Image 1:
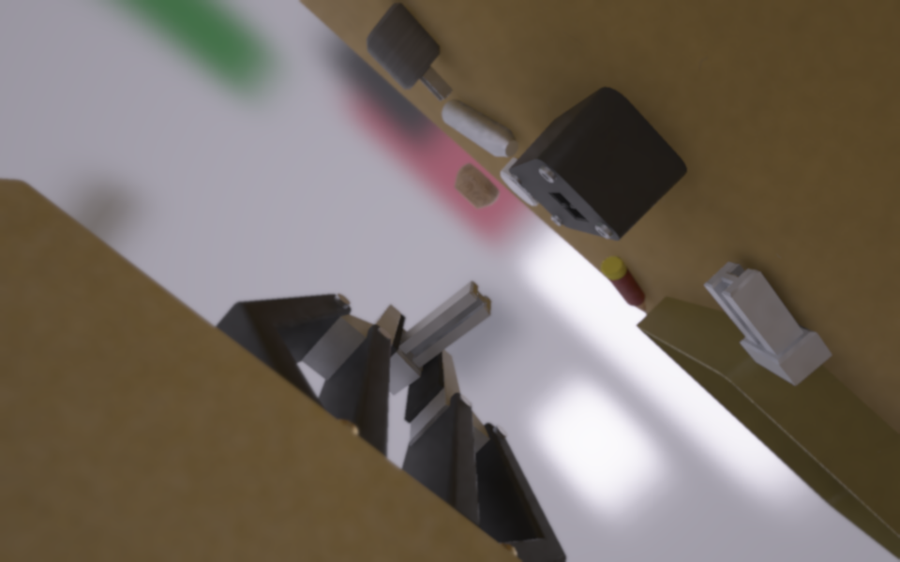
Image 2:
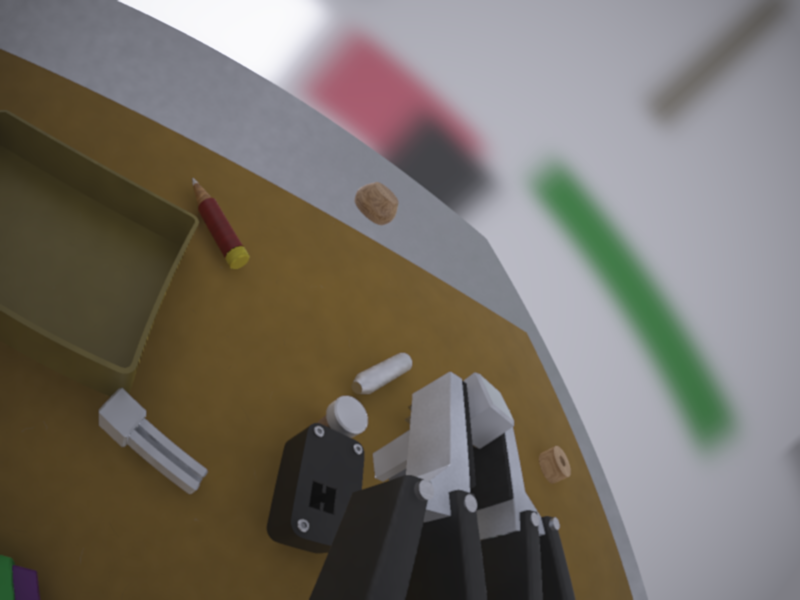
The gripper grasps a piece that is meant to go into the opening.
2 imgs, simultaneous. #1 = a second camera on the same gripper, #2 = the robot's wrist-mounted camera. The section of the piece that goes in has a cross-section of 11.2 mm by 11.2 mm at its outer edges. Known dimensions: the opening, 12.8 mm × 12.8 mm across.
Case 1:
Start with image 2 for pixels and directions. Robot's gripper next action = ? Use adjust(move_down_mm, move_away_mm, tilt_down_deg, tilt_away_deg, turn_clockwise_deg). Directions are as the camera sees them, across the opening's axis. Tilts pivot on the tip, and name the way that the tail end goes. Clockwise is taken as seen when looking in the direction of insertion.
adjust(0.9, -0.3, 6, -12, 0)
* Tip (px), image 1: (482, 296)
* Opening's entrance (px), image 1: (568, 207)
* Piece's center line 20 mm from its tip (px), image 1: (441, 327)
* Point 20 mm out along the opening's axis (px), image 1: (526, 250)
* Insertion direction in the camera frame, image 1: [0.68, -0.72, -0.15]
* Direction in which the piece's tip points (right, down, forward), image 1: [0.74, -0.59, -0.32]
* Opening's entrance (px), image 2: (323, 497)
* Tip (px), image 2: (383, 471)
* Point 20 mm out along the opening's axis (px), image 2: (349, 487)
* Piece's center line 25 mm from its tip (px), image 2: (435, 439)
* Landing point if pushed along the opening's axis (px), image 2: (323, 495)
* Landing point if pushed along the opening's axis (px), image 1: (567, 207)

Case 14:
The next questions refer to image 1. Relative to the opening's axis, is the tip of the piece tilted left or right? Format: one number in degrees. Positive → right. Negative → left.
8.6
